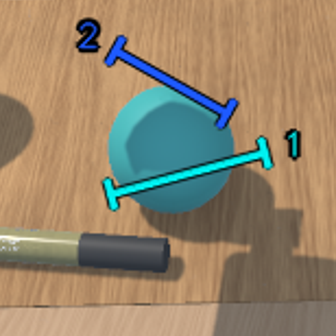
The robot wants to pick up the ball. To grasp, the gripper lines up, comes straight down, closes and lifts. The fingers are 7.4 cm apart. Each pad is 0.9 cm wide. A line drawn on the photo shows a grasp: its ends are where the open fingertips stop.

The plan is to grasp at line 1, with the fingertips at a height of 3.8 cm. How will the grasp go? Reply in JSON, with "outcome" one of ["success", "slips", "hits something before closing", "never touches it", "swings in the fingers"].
{"outcome": "slips"}
